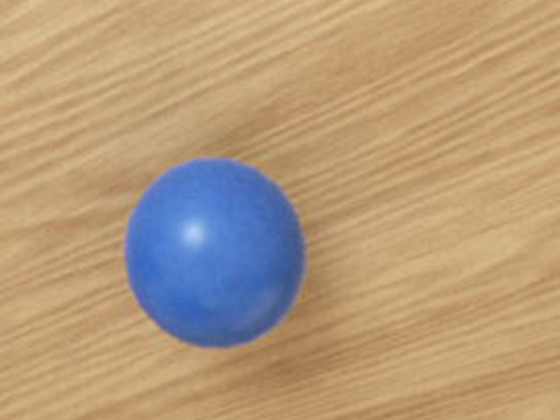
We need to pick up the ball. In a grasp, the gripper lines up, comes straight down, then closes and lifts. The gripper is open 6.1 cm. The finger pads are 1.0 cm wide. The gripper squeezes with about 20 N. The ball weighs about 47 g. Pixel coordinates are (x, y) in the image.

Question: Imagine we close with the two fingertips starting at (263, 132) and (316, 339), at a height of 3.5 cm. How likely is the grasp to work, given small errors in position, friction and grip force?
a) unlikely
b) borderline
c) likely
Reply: a
